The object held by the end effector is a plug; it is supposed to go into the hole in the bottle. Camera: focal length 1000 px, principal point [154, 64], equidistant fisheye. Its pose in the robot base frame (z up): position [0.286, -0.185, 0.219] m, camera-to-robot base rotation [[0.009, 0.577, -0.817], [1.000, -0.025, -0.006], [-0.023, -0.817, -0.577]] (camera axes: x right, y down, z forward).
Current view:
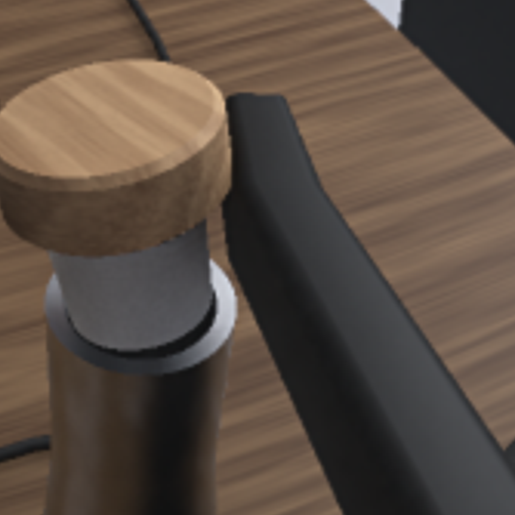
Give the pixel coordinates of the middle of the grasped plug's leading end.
[140, 299]
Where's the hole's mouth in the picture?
[140, 301]
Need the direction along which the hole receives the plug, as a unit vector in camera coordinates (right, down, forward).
[-0.04, 0.84, 0.54]
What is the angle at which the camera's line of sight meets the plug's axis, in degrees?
50 deg
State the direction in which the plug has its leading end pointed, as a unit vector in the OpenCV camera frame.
[0.15, 0.88, 0.45]
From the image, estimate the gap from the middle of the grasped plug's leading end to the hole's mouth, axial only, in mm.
3 mm
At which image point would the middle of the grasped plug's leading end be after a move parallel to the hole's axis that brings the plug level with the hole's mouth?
[139, 317]
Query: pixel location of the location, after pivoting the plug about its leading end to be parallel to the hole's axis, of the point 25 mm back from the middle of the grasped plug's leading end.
[148, 139]
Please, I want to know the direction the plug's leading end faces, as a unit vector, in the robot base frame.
[0.14, 0.13, -0.98]
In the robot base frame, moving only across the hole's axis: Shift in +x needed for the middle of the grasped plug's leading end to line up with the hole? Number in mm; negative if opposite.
-3
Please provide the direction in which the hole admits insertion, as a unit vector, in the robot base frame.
[0.04, -0.06, -1.00]
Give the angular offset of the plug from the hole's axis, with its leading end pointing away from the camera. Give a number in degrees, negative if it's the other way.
-6
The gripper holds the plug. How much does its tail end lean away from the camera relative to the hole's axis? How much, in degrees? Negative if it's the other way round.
6
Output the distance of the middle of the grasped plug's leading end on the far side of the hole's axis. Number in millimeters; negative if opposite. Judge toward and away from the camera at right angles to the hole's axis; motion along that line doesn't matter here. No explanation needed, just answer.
-3
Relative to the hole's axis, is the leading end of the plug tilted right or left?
Right
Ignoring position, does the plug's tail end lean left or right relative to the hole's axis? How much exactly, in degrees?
Left, 11 deg
